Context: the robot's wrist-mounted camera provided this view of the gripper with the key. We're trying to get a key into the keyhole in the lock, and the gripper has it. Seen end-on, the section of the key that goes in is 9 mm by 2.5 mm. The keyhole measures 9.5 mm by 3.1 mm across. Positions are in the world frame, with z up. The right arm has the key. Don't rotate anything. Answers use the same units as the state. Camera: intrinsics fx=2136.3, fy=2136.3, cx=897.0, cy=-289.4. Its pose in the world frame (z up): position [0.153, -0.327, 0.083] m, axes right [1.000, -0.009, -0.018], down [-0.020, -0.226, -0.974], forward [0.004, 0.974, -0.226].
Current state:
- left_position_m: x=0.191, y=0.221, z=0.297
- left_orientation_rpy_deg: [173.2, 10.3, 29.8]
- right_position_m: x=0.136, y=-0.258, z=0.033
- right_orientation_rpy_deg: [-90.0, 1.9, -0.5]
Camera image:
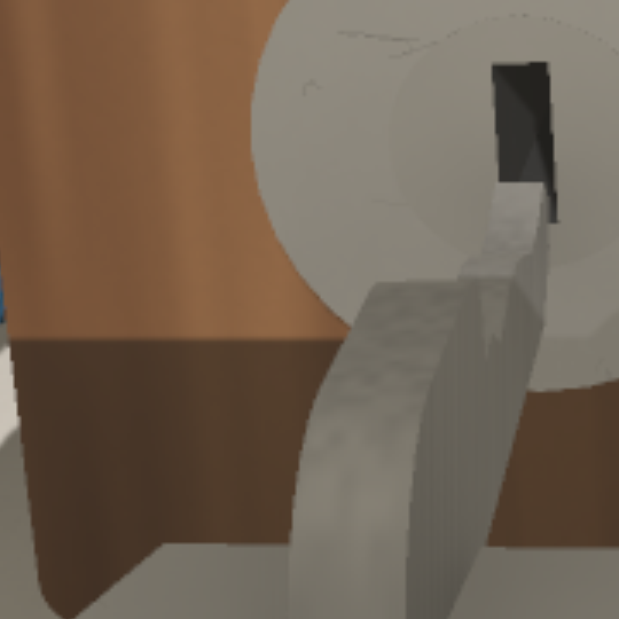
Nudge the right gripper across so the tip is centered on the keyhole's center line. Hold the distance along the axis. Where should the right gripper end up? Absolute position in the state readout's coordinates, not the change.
x=0.136, y=-0.258, z=0.037
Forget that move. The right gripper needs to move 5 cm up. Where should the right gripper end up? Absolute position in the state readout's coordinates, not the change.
x=0.136, y=-0.258, z=0.083
